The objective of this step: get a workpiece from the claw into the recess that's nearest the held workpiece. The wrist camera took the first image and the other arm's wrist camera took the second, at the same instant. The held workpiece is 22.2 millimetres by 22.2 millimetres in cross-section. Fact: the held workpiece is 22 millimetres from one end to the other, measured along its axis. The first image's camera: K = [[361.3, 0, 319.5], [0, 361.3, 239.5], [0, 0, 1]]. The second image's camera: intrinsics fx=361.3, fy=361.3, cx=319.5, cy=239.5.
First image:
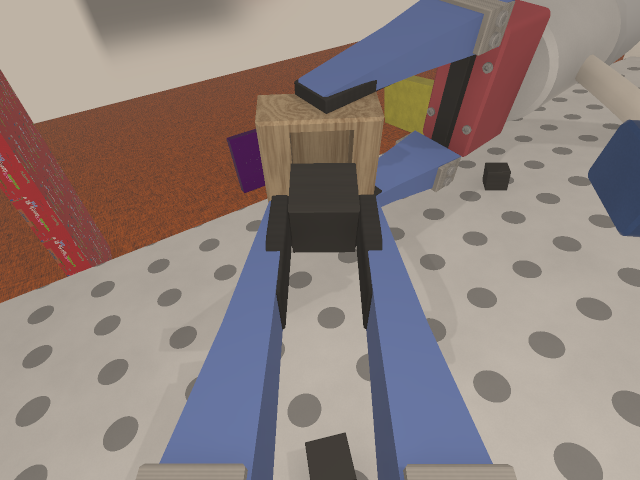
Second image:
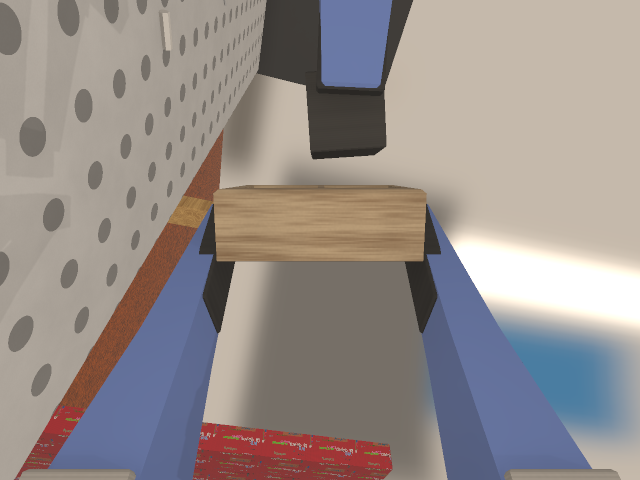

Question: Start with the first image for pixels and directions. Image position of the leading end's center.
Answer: (323, 185)
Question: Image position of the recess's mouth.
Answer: (322, 158)
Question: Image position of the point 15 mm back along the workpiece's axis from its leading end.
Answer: (323, 216)
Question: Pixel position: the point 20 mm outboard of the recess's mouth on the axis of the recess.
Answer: (325, 193)
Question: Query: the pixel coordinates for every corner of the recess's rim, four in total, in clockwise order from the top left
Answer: (289, 132), (354, 129), (350, 180), (293, 182)
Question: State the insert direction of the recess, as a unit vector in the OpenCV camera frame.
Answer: [-0.06, -0.76, 0.65]
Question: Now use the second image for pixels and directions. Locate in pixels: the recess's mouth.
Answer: (359, 186)
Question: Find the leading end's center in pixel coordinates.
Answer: (345, 154)
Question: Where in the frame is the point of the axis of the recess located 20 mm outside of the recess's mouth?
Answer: (360, 122)
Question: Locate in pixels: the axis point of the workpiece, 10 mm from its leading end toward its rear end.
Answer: (344, 121)
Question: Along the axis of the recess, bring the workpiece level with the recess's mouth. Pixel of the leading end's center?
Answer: (345, 186)
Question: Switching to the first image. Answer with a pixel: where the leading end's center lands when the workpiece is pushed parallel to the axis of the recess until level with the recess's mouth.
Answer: (321, 167)
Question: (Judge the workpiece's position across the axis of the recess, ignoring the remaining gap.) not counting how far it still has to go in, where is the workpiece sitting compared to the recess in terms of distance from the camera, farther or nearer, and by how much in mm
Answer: farther, 4.6 mm
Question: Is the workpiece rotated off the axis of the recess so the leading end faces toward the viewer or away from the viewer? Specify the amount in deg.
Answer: 4° toward
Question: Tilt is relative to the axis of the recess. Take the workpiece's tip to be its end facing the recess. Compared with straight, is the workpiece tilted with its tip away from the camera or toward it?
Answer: It's tilted with its tip toward the camera.
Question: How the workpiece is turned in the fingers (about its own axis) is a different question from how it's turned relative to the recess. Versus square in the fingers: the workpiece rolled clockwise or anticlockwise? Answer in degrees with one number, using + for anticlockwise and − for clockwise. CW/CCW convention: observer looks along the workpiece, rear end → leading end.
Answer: 0
